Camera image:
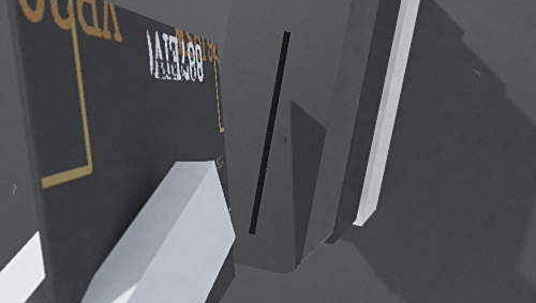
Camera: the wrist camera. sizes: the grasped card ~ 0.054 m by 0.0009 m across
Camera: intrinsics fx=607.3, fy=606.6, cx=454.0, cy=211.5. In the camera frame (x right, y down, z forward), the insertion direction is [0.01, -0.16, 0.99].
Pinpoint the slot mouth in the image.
(269, 135)

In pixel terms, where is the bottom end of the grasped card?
(224, 164)

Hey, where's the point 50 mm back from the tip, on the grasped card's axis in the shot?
(160, 201)

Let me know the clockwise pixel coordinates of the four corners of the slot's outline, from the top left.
(283, 33), (290, 34), (255, 232), (248, 231)

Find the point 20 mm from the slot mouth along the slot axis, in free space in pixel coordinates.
(242, 139)

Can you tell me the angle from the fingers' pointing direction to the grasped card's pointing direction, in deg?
27°

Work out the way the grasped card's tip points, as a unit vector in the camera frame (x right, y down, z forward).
[-0.17, -0.19, 0.97]

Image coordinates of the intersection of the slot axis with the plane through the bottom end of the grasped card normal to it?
(239, 139)

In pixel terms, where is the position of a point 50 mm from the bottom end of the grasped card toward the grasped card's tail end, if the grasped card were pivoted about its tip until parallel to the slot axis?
(97, 192)

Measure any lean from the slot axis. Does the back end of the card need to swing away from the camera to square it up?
Yes

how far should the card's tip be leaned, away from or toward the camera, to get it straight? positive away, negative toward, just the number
-10°

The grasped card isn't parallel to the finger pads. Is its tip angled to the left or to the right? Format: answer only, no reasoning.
left

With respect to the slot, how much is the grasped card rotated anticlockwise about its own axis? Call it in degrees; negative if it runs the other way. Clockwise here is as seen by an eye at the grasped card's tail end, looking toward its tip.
+13

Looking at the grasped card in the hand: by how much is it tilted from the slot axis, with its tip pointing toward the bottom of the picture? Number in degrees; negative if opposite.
-3

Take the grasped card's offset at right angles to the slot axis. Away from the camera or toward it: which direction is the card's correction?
Toward the camera.

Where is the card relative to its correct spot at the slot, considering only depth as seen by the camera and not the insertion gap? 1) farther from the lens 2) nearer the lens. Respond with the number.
1
